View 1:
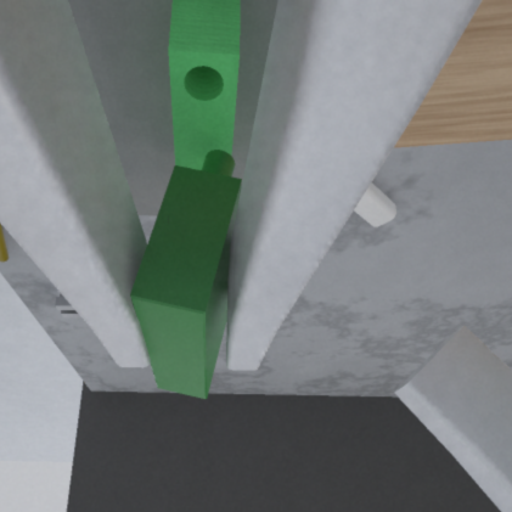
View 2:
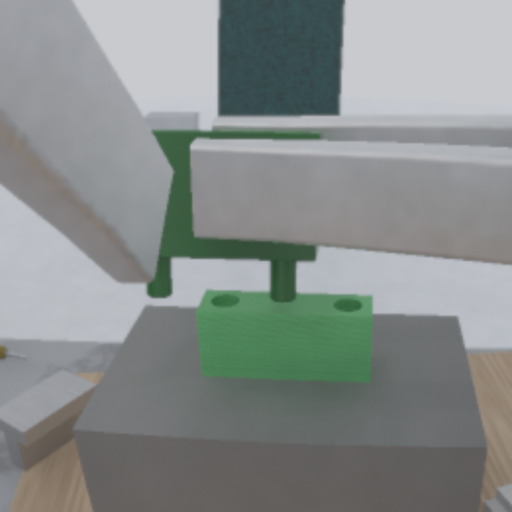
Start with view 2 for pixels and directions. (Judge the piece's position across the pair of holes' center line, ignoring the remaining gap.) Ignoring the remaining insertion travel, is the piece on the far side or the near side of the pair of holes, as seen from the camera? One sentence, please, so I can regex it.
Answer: It is on the near side.

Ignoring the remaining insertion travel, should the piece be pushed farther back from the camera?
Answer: Yes.

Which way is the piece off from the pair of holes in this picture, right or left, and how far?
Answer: Left, 17.9 mm

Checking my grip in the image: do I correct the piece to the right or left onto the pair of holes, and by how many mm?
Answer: Right, 17.9 mm

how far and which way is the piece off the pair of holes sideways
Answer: 17.9 mm left

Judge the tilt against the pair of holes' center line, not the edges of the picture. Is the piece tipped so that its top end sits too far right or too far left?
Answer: right

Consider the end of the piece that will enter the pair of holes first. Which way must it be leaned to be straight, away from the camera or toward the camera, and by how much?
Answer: Away from the camera, 12°

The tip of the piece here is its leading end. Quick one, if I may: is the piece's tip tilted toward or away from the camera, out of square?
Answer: Toward
